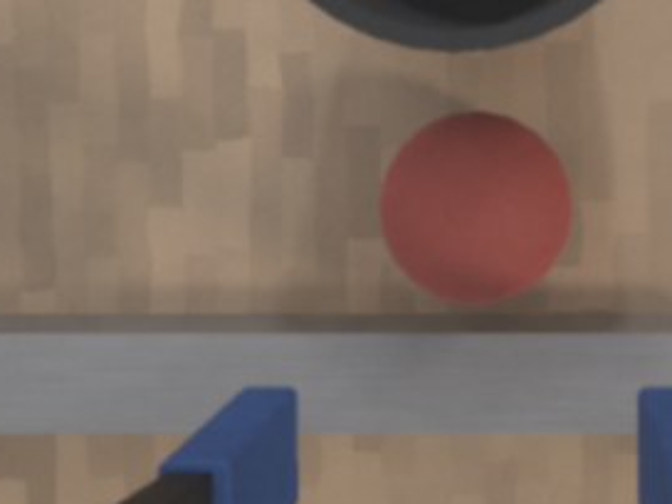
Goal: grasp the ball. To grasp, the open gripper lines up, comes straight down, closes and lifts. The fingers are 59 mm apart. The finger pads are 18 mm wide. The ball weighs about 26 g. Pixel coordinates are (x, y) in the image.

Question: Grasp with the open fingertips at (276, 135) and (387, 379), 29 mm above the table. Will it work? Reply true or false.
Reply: false
